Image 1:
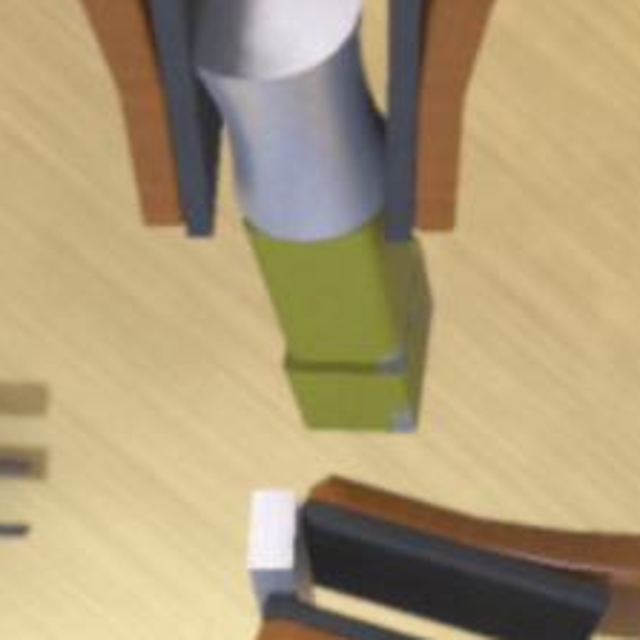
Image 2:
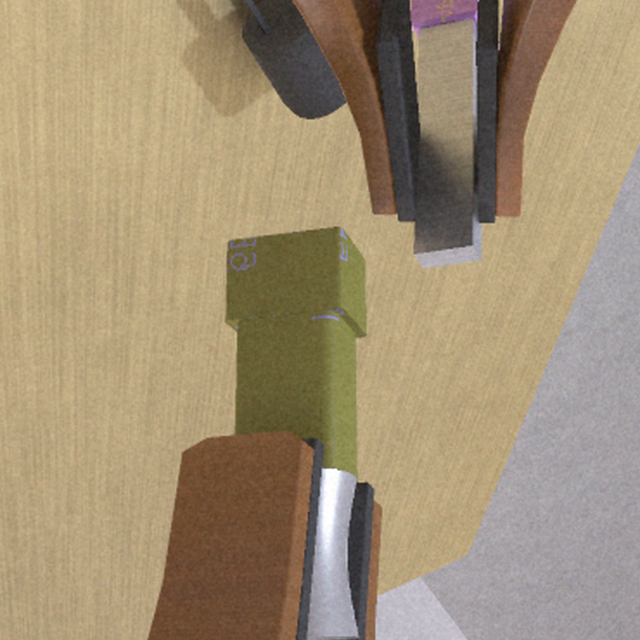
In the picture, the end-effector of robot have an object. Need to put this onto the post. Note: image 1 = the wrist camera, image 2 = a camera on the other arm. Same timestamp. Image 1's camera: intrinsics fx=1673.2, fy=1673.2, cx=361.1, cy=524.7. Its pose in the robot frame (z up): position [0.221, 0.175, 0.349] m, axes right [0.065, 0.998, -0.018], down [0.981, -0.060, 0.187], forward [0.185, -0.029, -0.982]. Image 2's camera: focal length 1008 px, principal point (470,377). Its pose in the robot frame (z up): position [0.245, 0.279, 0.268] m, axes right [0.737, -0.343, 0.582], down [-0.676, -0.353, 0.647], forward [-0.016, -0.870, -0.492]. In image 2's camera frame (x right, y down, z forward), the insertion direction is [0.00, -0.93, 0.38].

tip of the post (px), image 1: (272,529)
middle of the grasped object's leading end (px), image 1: (370,364)
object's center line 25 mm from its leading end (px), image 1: (329,220)
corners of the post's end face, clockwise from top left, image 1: (253,490), (295,490), (291,568), (248,568)
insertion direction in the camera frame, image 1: [0.05, 0.46, 0.89]
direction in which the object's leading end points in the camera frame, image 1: [0.15, 0.44, 0.88]
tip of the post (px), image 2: (447,257)
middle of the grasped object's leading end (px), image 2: (298,250)
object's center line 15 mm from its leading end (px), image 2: (297,352)
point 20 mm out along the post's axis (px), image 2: (446,387)
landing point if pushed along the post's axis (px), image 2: (298,244)
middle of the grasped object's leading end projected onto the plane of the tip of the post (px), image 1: (370,369)
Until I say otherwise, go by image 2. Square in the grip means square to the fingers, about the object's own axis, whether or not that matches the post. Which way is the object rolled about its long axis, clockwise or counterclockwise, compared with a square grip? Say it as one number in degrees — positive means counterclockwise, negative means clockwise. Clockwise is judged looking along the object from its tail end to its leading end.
-6
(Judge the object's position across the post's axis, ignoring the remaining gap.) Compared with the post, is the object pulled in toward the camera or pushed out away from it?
Pulled in
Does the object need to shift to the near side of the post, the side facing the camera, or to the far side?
far
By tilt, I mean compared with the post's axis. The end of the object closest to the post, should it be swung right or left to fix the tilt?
It should be swung right.
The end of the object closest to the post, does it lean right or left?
It leans left.
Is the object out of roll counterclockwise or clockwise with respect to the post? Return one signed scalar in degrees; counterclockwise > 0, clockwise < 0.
-6
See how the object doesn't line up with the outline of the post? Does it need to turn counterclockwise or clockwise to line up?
counterclockwise
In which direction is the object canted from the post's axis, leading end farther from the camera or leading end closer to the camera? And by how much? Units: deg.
5° closer
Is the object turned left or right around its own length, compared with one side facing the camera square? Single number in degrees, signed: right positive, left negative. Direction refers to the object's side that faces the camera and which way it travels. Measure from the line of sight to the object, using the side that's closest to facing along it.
-20
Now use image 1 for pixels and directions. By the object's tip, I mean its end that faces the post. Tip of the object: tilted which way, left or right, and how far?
6° to the right
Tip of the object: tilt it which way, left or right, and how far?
6° to the left
